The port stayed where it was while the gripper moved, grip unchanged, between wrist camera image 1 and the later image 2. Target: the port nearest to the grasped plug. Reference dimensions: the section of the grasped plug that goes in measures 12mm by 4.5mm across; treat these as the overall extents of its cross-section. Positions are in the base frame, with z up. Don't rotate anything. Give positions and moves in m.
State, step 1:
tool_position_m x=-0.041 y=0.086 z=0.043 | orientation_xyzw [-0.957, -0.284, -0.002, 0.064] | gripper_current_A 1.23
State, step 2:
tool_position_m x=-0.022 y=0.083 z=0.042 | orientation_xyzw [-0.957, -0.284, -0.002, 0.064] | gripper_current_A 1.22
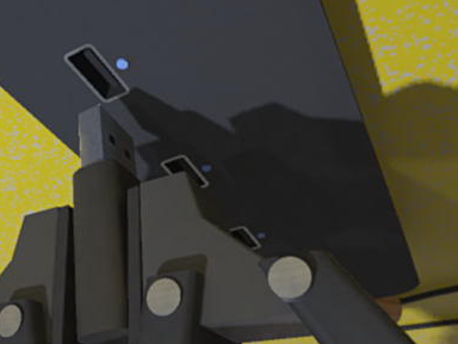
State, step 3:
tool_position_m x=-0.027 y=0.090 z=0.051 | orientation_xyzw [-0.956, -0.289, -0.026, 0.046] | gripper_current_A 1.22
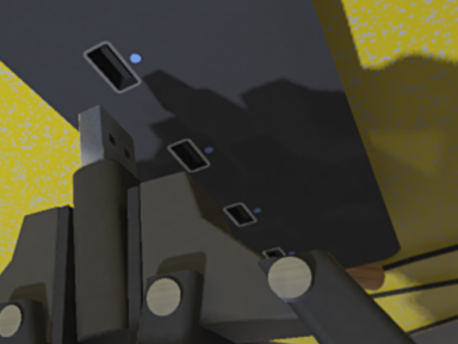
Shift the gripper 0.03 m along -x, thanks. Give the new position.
x=-0.057 y=0.090 z=0.051

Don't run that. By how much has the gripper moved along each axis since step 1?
x=0.014 y=0.004 z=0.008
